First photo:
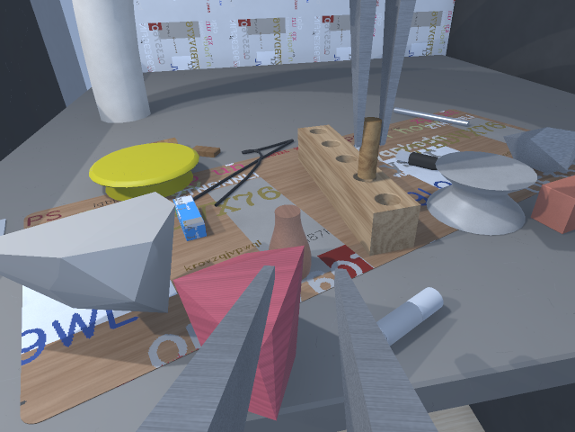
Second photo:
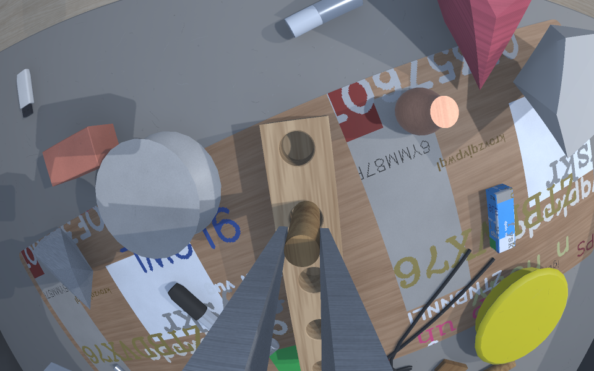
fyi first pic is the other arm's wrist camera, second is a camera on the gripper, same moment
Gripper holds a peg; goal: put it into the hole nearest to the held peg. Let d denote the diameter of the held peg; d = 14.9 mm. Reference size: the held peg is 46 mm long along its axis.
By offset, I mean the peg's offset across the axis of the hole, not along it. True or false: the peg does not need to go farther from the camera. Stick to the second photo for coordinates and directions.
False
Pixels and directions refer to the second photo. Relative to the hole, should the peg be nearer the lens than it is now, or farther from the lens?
Farther
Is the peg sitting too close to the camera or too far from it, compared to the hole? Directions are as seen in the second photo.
Too close
